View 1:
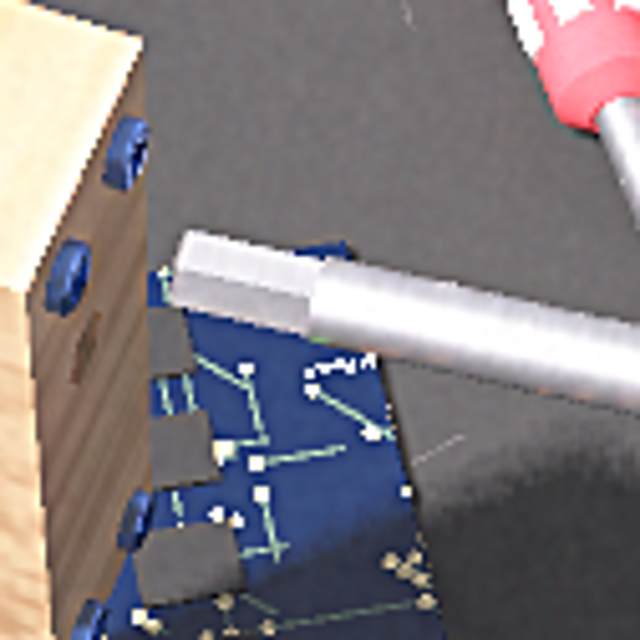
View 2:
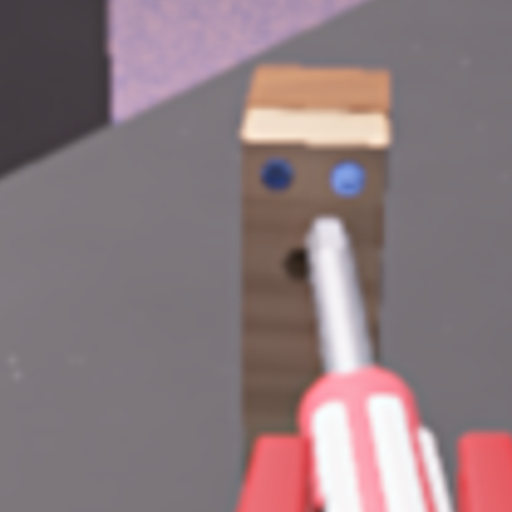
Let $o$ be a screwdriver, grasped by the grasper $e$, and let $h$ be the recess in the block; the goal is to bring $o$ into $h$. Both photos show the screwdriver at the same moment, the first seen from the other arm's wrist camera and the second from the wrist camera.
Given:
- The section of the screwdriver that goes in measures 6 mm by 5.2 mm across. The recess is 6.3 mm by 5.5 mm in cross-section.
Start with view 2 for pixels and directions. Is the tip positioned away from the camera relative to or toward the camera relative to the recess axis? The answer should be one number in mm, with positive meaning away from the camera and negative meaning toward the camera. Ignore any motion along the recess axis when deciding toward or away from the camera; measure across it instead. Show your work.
View 2: tip at [328, 236], recess at [301, 264]
View 1: tip at [178, 267], recess at [85, 348]
Let g be the gap along the axis, d the offset away from view 2's camera, and s the offset to the right in view 2
s ≈ 3.6 mm
In view 2 it looks -4.6 mm out along the axis: 0.44 g + 0.9 d - 0.02 s = -4.6
In view 1 it looks 4.5 mm out along the axis: 0.98 g + 0.18 d + 0.12 s = 4.5
Solving: g = 5.6 mm, d = -7.8 mm
=> -7.8

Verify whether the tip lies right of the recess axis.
Yes

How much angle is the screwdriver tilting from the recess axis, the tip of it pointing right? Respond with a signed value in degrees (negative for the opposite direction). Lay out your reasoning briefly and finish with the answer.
Tip at [328, 236]
50 mm back along its center line: [358, 416]
If it were straight, that would be at [312, 416]
The difference has a component of 45.6 px right
At about 8.62 px/mm, that's 45.6 / 8.62 = 5.3 mm
Its back end leans asin(5.3 / 50) = 6° that way, so its tip points left
=> -6
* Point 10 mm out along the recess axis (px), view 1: [216, 391]
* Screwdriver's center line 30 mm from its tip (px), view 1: [597, 362]
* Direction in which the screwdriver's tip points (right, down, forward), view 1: [-0.97, -0.23, 0.08]
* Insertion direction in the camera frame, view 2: [-0.01, -0.26, 0.97]
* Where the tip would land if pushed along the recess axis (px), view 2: [329, 221]
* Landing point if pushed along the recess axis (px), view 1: [104, 243]

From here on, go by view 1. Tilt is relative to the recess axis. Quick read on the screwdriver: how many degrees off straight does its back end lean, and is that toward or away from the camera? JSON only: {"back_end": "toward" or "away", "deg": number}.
{"back_end": "away", "deg": 3}
